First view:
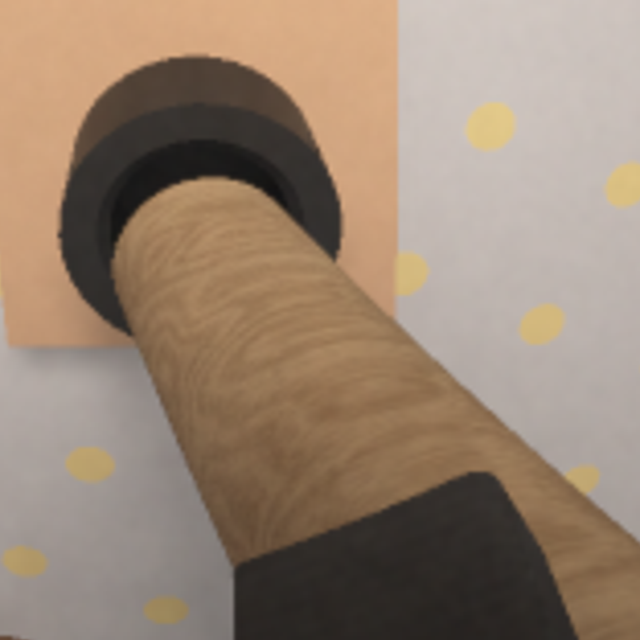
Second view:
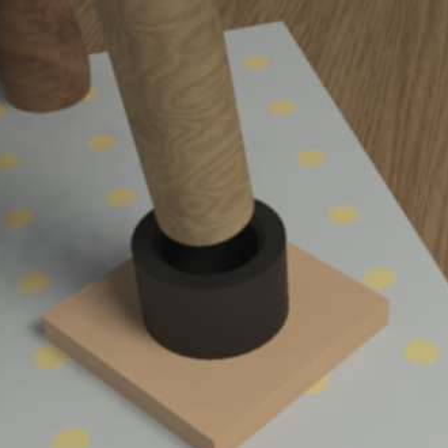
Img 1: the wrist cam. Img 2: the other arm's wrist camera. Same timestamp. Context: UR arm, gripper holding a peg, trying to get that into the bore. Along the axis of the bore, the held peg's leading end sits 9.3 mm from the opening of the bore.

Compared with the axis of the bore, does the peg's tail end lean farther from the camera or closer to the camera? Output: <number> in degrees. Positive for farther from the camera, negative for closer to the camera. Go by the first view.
-4

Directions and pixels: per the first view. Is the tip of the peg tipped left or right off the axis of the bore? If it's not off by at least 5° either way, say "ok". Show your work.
Tip at [203, 260]
50 mm back along its center line: [313, 423]
If it were straight, that would be at [226, 465]
The difference has a component of 91.3 px right
At about 9.86 px/mm, that's 91.3 / 9.86 = 9.3 mm
Its tail end leans asin(9.3 / 50) = 11° that way, so its tip points left
So: Left

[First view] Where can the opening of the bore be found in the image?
[201, 234]

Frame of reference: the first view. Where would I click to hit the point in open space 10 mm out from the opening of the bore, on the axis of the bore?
[204, 263]

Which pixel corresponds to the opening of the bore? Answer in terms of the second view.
[208, 237]

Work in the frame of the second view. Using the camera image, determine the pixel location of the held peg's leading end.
[206, 211]

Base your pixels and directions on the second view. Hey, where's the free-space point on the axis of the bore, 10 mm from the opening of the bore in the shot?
[205, 209]

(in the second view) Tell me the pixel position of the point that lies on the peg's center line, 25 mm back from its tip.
[191, 148]

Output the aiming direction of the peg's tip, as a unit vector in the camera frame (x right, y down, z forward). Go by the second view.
[0.06, 0.57, 0.82]

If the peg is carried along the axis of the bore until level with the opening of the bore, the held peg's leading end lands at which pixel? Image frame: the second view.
[208, 237]

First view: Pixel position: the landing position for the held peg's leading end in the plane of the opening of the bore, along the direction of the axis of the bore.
[201, 234]
